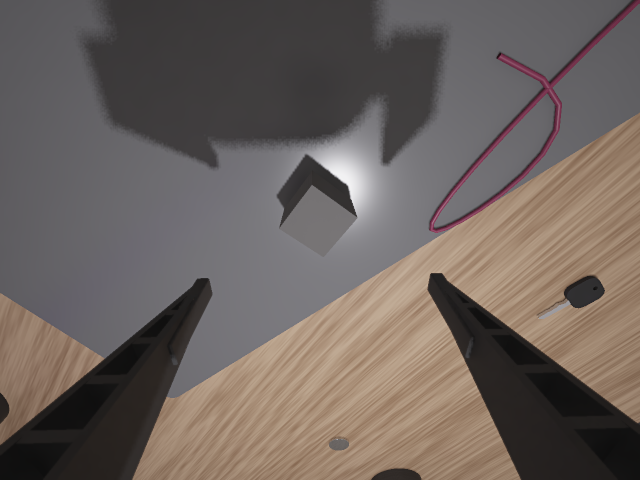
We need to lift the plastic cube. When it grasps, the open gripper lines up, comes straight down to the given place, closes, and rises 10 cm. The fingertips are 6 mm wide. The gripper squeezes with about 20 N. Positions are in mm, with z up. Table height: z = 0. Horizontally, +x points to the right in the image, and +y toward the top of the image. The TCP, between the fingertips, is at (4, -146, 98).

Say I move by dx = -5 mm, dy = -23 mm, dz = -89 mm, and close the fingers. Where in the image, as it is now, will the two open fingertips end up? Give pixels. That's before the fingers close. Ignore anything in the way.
(249, 240) and (374, 237)

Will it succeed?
No

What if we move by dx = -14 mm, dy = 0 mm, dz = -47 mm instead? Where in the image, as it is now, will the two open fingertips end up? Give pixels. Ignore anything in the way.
(213, 237) and (375, 233)

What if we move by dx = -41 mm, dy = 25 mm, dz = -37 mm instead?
(144, 200) and (328, 196)

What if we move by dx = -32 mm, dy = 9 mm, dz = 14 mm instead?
(107, 288) and (358, 282)

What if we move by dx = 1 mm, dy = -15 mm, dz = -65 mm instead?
(248, 245) and (390, 242)
